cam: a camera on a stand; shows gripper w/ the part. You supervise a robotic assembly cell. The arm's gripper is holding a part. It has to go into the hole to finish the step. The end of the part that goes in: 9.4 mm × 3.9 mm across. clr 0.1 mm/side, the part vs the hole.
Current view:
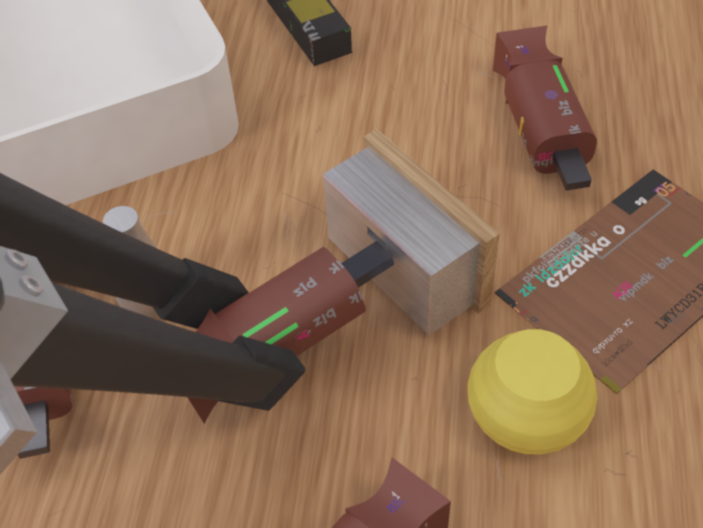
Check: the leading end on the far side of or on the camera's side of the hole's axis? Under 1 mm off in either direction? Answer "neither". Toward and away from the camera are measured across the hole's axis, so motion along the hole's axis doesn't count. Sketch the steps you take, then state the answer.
Leading end at (385, 252), hole at (376, 238)
Gap along the axis ≈ 0.7 mm
Pushed straight in, it lands at (387, 251)
Its miss has a component of 2.5 px towards the camera
Scale that way ≈ 1.21 px/mm
Offset = 2.5 / 1.21 = 2.1 mm
So: Camera's side

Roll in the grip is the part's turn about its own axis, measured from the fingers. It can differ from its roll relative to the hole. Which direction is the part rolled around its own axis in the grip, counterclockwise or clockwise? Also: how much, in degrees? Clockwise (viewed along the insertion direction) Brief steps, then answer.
Across its leading end, its midline runs from (378, 244) to (393, 259)
Square in the fingers, that would run from (377, 243) to (393, 261)
So it's rolled about 9° counterclockwise
So: 9° counterclockwise

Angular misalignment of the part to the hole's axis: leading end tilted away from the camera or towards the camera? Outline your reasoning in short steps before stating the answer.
If it were straight, the part would be seen about 67° from end-on
It's seen about 75° from end-on
Its back end leans 75 - 67 = 8° away from the camera, so its leading end points towards the camera
So: Towards

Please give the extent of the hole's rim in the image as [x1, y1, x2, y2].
[367, 225, 386, 251]

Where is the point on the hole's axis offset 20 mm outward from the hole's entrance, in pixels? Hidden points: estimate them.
(327, 270)

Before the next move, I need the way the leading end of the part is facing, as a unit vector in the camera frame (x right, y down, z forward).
[0.82, -0.52, 0.22]
